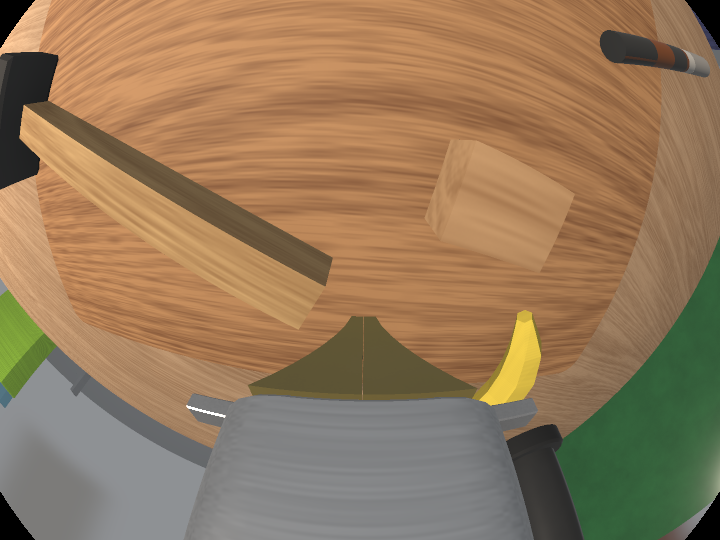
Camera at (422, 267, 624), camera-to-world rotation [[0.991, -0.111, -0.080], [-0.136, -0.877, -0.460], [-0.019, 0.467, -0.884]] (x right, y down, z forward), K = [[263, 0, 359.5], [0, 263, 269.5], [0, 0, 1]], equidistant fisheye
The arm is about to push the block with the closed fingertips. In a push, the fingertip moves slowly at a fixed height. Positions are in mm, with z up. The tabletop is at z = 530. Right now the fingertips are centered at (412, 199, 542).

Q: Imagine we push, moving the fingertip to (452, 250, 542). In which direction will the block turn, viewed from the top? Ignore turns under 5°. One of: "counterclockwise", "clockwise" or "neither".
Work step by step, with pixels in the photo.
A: The push goes from (363, 326) to (463, 190).
In the photo, it goes mostly up.
The center of mass is at (499, 204).
The push's line passes left of the center of mass.
Pushing up, left of the center of mass, turns it clockwise.
Answer: clockwise

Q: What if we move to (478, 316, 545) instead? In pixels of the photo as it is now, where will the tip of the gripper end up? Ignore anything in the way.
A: (516, 6)

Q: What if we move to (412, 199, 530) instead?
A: (363, 309)
